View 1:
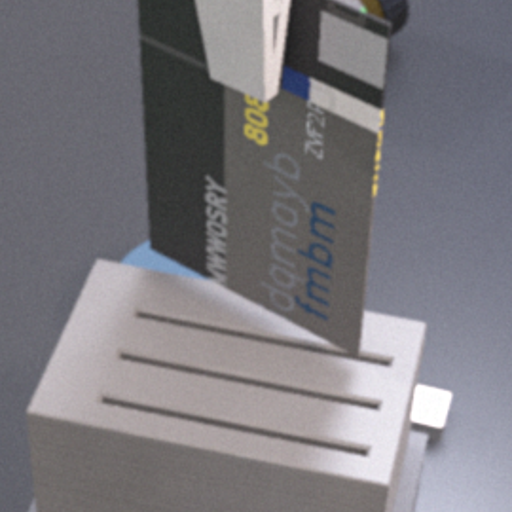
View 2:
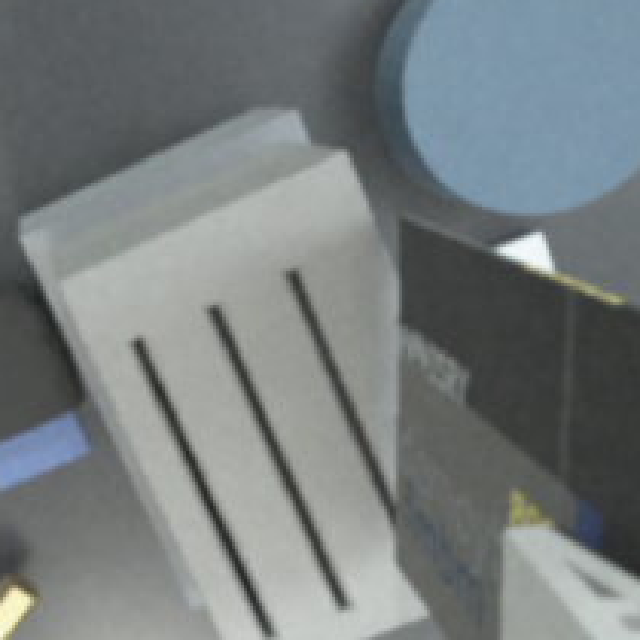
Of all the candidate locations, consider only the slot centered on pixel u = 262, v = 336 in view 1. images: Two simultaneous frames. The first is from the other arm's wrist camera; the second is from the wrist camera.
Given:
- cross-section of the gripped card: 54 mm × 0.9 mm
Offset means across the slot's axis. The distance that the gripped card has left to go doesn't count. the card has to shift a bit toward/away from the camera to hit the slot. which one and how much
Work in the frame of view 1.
toward, 7.7 mm
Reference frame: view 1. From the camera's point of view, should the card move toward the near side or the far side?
Toward the near side.
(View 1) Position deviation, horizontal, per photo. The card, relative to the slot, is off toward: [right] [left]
Left
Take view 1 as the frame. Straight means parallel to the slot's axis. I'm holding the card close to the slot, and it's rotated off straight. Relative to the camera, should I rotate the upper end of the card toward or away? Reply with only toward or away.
away
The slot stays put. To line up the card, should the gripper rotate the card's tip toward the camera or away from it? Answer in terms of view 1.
Rotate the tip 3° toward the camera.
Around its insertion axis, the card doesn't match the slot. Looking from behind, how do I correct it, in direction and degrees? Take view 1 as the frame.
Counter-clockwise by 21°
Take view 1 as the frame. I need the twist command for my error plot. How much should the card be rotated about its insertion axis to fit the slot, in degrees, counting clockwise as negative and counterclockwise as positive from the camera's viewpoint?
21°
